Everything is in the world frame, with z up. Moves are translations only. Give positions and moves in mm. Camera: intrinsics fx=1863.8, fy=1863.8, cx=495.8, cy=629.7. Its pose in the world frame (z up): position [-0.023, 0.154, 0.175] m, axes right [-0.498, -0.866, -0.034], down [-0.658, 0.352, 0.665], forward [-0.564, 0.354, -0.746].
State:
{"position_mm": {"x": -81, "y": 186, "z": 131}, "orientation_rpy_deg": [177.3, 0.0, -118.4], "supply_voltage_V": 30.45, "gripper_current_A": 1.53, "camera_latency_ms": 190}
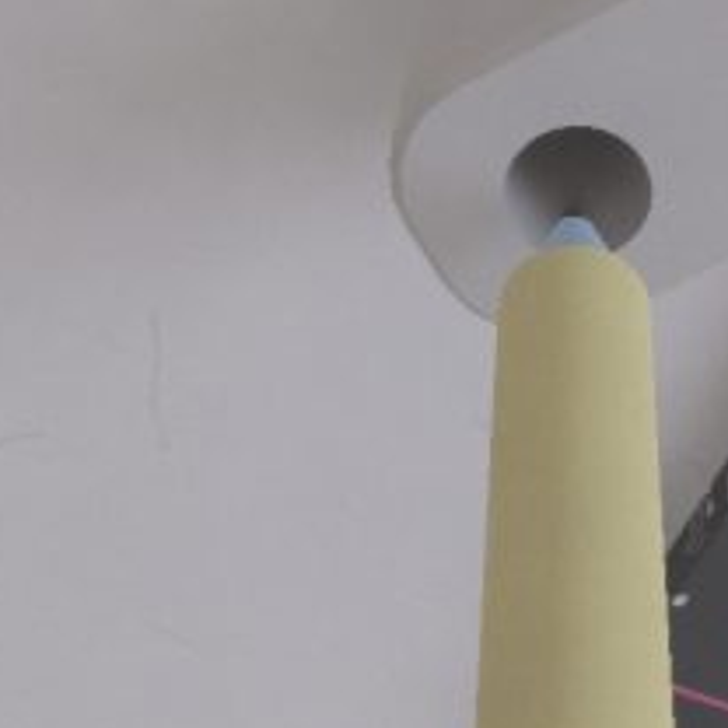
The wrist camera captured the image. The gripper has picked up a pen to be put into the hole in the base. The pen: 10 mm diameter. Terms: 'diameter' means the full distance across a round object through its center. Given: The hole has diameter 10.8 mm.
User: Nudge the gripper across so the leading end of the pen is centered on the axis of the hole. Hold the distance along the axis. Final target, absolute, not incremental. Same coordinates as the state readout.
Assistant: {"x": -81, "y": 186, "z": 131}
